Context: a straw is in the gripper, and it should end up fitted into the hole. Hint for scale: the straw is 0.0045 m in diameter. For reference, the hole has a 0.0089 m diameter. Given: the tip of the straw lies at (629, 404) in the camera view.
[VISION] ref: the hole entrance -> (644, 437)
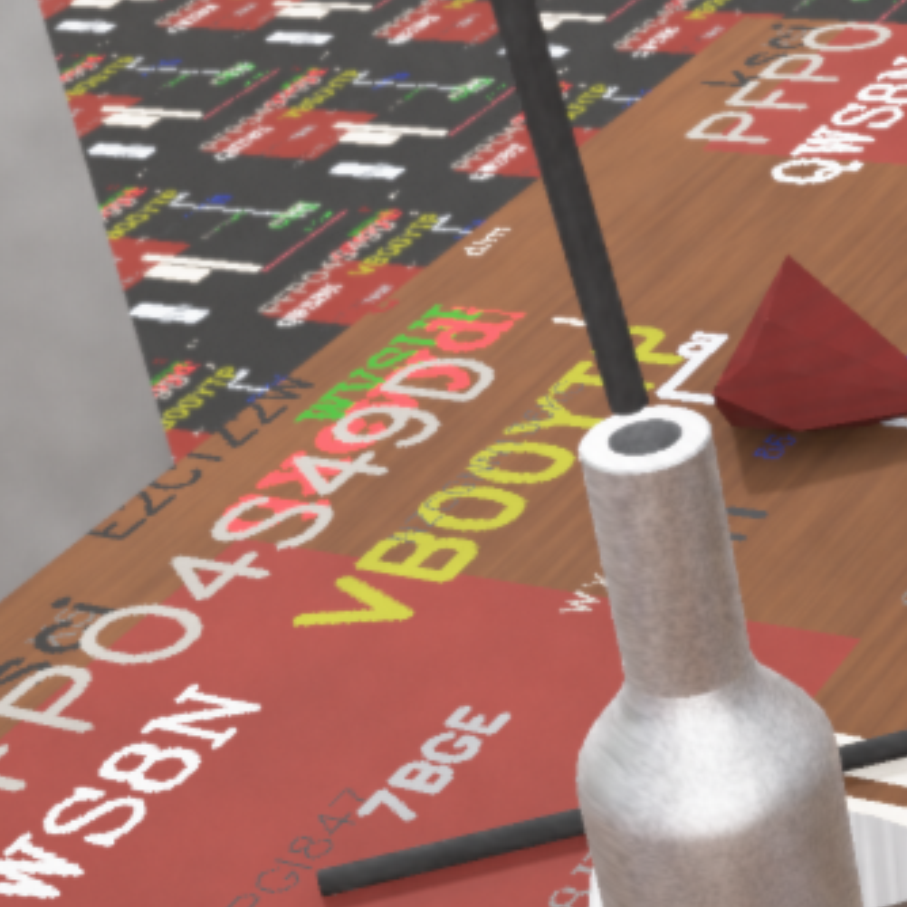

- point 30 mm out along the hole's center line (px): (599, 196)
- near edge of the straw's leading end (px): (631, 415)
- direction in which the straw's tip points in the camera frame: [0.19, 0.75, 0.63]

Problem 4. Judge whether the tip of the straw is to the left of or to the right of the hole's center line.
left

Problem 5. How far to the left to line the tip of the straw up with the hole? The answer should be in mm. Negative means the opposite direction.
-1.0
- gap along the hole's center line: 6.0 mm
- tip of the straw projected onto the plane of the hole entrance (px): (638, 450)
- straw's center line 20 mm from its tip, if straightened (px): (598, 242)
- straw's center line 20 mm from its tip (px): (586, 256)
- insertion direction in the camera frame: [0.14, 0.84, 0.52]

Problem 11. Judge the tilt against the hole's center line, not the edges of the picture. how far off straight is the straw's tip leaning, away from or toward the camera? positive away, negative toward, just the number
+8°

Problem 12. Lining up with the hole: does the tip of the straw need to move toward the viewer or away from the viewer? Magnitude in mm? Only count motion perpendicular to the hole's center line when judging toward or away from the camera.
2.9 mm away

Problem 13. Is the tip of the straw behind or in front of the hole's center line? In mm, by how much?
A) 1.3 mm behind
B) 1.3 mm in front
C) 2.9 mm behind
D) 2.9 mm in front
D

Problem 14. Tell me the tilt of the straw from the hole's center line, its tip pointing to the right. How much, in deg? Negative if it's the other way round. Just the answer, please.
4
